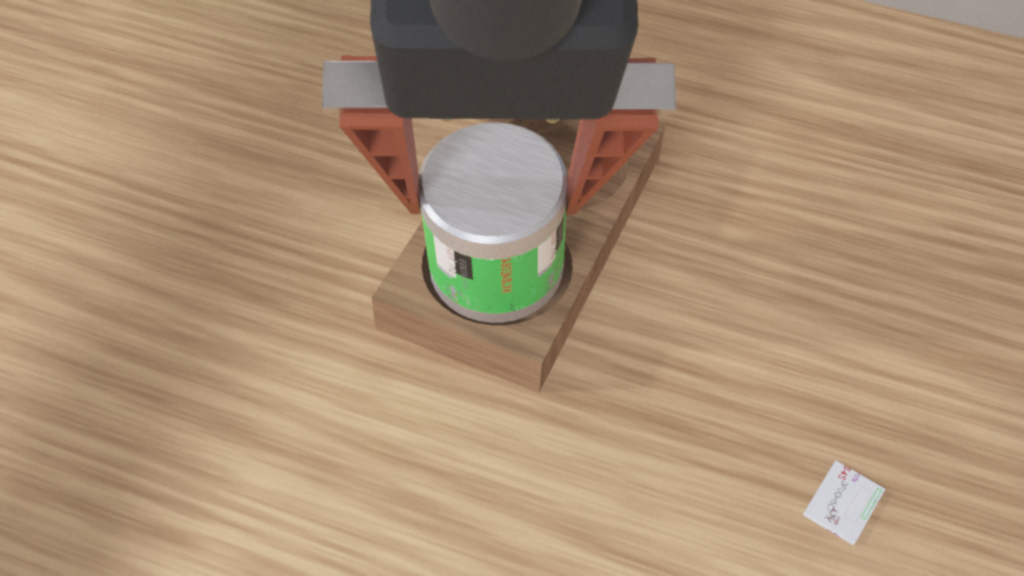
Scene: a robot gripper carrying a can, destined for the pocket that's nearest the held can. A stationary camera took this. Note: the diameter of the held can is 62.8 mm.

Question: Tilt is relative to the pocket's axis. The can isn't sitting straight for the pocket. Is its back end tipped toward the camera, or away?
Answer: Toward
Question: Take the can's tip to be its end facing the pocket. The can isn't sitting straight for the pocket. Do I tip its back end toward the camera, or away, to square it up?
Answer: Away
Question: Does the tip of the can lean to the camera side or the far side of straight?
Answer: It leans to the far side, by 6.5°.
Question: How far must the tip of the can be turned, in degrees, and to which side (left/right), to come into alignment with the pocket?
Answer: 2.2 degrees, left
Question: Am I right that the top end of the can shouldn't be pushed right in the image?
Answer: No
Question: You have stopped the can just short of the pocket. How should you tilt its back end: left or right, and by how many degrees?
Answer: Right, 2.2°
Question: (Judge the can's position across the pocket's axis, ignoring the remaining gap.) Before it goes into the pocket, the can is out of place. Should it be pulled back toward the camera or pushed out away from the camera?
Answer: Pushed out
